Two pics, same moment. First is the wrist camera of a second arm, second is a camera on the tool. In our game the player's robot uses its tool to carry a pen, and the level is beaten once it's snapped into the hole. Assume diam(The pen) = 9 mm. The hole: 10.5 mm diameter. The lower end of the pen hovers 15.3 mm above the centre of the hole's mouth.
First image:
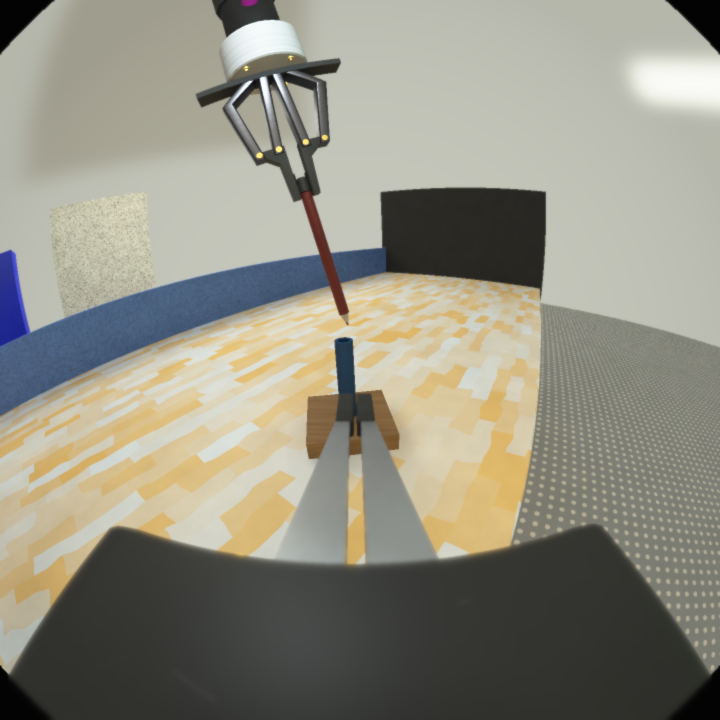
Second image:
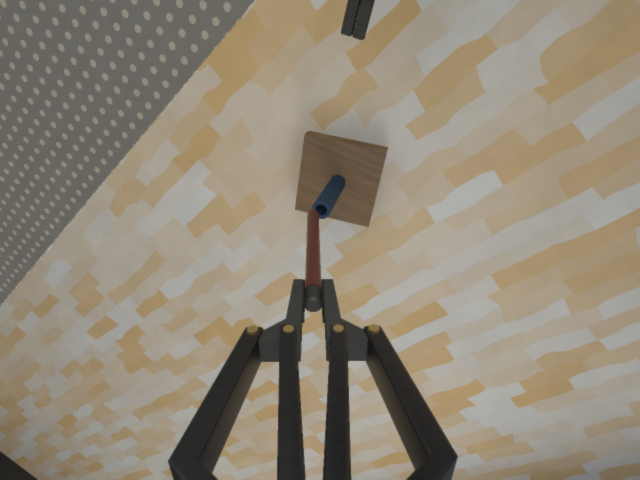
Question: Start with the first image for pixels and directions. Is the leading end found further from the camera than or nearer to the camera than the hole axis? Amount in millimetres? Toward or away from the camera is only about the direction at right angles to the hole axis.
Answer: nearer, 6 mm
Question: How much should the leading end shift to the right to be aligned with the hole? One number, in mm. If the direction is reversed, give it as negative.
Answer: -5
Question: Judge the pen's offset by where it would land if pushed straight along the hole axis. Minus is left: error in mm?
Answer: 5 mm
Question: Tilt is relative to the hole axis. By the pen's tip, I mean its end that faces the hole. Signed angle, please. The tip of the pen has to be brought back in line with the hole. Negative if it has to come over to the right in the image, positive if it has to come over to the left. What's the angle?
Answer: 14°
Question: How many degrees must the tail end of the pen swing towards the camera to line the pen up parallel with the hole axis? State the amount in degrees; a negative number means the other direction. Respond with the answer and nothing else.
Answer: -3
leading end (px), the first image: (348, 325)
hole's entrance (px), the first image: (343, 340)
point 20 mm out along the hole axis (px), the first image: (342, 318)
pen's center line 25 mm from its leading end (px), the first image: (339, 298)
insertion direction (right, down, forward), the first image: [0.04, 0.91, 0.40]
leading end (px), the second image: (312, 208)
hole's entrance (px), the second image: (321, 210)
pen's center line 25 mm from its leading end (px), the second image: (313, 221)
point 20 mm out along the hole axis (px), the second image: (315, 219)
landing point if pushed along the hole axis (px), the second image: (317, 202)
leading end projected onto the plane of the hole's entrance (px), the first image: (349, 342)
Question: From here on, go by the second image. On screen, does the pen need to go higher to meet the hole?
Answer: No
